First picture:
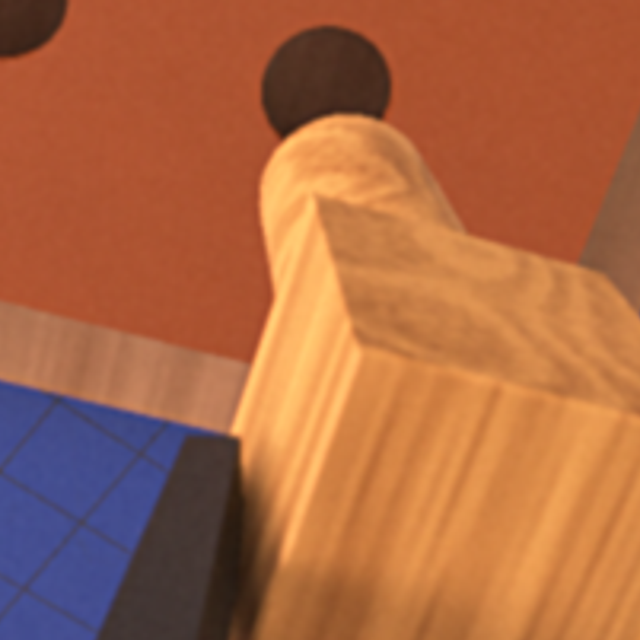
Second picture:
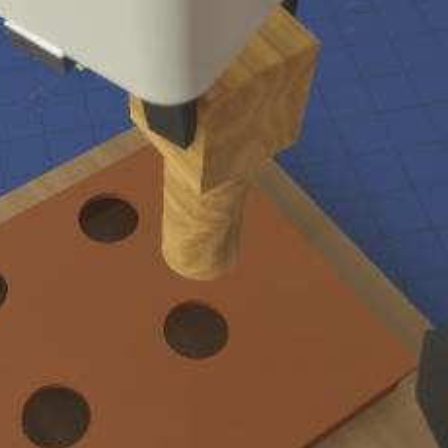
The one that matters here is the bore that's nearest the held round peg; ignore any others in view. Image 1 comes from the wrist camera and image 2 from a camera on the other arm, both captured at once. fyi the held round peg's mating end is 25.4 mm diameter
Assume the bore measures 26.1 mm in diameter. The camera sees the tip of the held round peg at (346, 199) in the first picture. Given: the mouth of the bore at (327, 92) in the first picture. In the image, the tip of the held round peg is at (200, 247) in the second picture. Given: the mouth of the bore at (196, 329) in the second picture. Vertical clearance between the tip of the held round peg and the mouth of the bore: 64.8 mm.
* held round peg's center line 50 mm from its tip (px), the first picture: (397, 337)
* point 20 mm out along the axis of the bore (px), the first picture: (336, 118)
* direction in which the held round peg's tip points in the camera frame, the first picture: [-0.14, -0.38, 0.92]
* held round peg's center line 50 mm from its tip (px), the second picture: (210, 150)
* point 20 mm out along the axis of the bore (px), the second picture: (198, 304)
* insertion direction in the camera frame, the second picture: [0.02, 0.54, 0.84]
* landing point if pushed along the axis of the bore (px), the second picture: (194, 335)
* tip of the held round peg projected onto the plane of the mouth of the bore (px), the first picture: (313, 98)
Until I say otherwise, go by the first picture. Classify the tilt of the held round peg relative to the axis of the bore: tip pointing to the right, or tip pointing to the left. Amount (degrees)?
left, 1°
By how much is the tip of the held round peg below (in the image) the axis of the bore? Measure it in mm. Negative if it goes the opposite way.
0.9
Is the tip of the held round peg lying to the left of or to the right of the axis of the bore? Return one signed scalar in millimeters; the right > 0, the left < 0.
-2.7
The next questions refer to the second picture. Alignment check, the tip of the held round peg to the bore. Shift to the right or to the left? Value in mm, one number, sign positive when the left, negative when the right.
-0.6
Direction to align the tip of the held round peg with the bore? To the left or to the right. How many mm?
right, 0.6 mm
